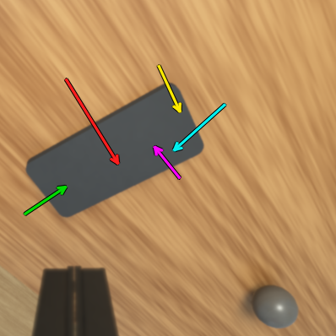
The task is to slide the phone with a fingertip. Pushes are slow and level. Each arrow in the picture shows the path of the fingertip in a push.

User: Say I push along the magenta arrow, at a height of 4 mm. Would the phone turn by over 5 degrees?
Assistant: Yes.
